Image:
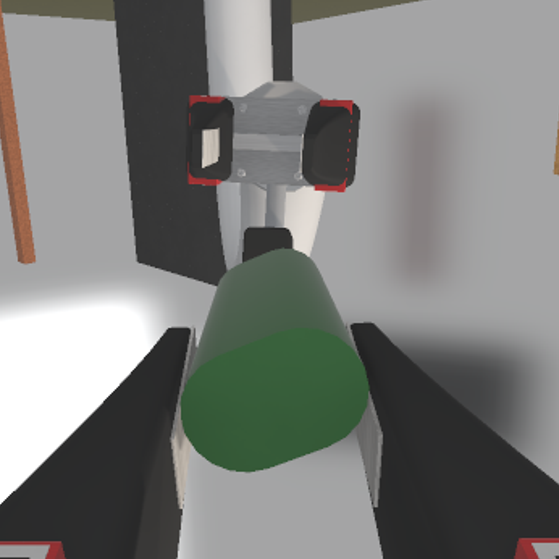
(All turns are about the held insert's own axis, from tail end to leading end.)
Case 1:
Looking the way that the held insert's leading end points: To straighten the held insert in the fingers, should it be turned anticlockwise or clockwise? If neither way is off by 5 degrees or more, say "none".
Clockwise
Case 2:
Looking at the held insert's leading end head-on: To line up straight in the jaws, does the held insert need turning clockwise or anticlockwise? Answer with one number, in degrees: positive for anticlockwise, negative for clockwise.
21
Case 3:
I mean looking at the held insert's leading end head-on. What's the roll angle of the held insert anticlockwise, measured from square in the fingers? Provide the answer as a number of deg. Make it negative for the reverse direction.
-21
